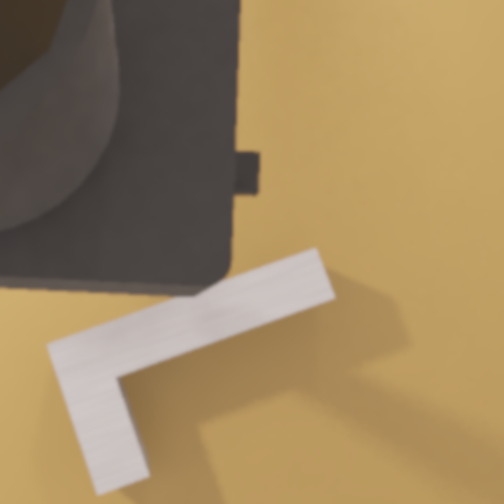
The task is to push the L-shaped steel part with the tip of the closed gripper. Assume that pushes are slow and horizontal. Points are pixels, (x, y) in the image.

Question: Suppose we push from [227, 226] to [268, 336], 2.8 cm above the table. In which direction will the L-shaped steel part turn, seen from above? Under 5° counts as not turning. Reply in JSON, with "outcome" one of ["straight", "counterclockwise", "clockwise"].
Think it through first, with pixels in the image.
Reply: In the image, it goes mostly down.
The center of mass is at [168, 349].
The push's line passes right of the center of mass.
Pushing down, right of the center of mass, turns it clockwise.
Answer: {"outcome": "clockwise"}
